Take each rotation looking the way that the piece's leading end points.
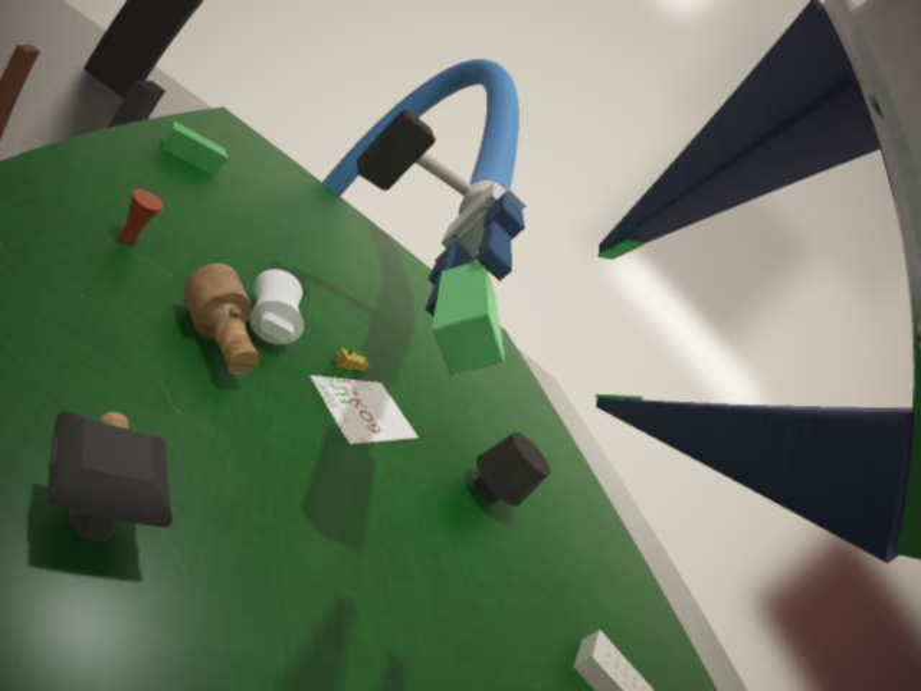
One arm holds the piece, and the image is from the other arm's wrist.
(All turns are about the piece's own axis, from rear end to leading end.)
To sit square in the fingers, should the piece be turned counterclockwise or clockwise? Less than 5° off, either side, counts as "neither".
clockwise
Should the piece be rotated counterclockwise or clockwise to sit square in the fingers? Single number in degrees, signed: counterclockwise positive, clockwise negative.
-28.2
